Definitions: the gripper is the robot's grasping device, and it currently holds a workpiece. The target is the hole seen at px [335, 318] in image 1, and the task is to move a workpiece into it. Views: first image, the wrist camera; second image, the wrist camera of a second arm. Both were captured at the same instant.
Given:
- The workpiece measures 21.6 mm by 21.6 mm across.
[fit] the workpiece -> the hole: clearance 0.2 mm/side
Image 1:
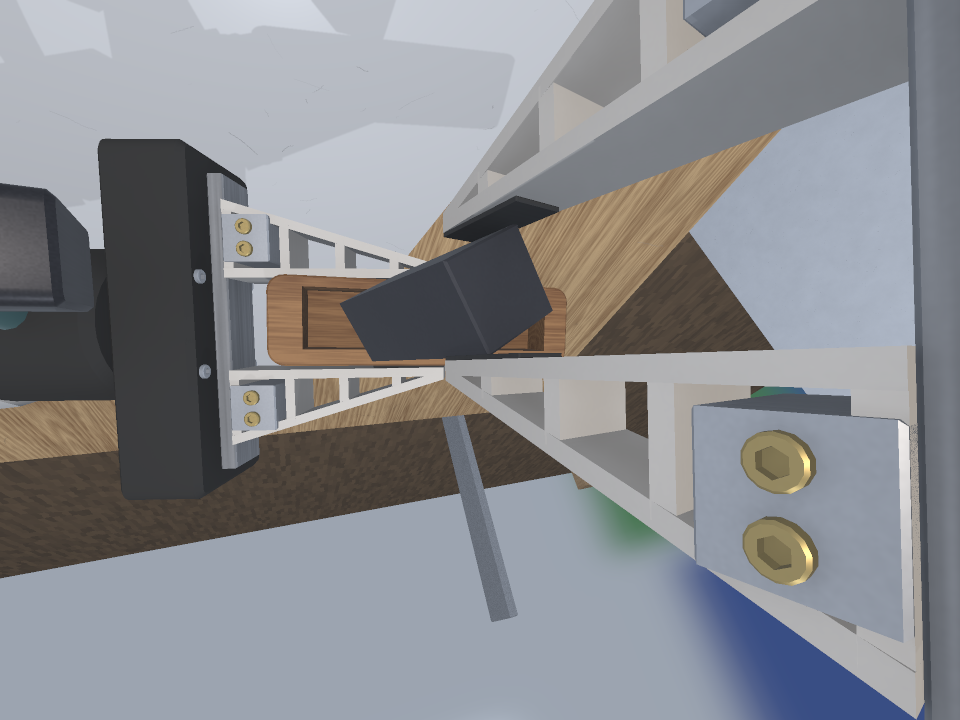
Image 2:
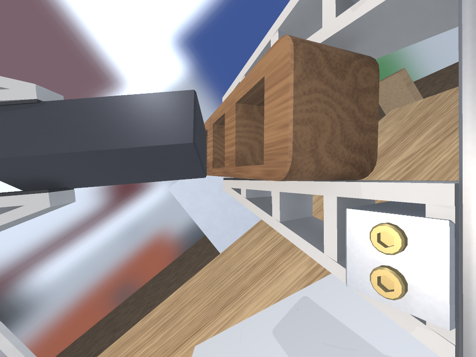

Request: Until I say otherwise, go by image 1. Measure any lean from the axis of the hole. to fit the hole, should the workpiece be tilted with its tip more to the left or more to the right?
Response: right
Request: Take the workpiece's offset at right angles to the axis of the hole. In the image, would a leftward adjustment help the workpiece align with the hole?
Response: Yes
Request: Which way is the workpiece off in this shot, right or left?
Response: It's off to the right.
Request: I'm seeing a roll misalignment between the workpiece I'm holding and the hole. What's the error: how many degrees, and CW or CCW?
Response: 30° CCW
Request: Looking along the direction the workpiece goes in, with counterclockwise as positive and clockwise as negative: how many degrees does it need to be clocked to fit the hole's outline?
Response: -30°
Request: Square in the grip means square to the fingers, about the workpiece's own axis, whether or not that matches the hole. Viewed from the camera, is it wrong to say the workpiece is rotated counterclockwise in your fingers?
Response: No
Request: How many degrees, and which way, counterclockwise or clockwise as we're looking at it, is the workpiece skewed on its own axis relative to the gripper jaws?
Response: 30 degrees counterclockwise
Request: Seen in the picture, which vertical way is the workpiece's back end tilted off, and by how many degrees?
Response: Up, 5°
